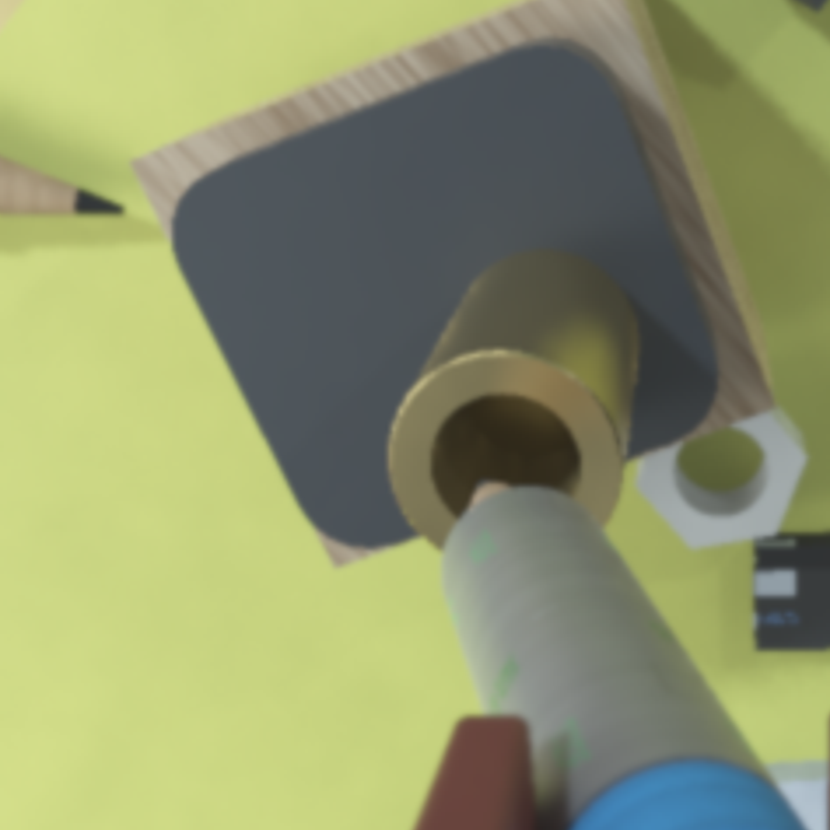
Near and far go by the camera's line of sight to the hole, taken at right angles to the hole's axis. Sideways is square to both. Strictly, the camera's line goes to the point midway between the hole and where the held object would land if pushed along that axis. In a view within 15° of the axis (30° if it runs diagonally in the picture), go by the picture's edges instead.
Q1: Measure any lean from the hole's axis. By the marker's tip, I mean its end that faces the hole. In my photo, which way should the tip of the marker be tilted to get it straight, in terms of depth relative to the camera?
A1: Toward the camera
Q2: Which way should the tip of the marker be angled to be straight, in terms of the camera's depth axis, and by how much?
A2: Toward the camera, 8.0°
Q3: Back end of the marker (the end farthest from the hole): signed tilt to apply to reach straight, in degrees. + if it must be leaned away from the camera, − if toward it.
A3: 8.0°
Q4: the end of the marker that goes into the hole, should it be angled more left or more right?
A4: right
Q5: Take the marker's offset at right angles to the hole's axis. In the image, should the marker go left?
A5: No
